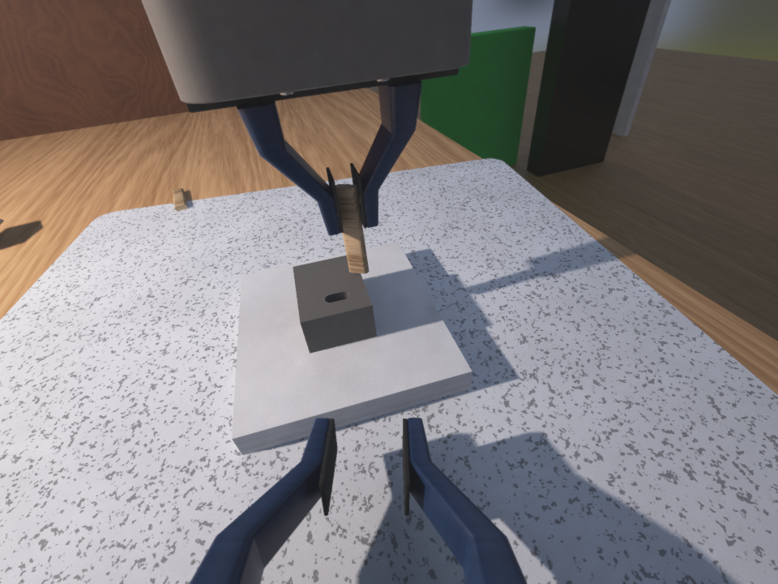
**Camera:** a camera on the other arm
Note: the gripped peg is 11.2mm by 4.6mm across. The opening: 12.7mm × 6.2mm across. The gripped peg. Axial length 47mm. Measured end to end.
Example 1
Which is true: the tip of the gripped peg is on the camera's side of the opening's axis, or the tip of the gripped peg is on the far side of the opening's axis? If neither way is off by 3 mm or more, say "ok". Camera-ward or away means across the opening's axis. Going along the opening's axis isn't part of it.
far side

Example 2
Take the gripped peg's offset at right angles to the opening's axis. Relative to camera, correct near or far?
Near

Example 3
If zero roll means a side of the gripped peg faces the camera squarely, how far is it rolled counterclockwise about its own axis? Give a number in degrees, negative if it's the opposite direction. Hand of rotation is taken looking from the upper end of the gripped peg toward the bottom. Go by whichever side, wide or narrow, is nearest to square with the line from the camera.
-25

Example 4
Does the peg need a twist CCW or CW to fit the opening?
It needs a 32° twist CCW.

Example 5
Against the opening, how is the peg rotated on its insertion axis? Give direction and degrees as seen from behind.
Clockwise 32°

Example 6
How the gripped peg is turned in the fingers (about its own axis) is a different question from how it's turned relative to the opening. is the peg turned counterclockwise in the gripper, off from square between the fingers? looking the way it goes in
no

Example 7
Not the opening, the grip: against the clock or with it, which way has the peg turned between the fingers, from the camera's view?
with

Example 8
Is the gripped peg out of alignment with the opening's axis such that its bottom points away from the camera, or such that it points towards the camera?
towards

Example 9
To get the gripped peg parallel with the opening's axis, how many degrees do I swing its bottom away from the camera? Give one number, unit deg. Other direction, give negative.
4

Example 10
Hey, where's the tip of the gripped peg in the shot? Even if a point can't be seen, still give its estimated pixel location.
(359, 270)

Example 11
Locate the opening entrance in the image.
(337, 297)

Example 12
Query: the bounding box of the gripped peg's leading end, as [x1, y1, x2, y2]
[349, 268, 369, 273]

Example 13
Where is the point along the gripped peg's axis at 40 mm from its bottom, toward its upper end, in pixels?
(347, 200)

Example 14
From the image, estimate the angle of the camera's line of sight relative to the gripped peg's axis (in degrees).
58°

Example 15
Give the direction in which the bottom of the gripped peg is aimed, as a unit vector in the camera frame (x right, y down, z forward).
[0.09, 0.81, 0.59]

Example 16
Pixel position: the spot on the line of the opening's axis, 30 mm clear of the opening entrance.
(326, 246)

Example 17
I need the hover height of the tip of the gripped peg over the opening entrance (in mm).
1.0 mm

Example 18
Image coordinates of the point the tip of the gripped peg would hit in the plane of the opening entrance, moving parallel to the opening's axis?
(359, 272)
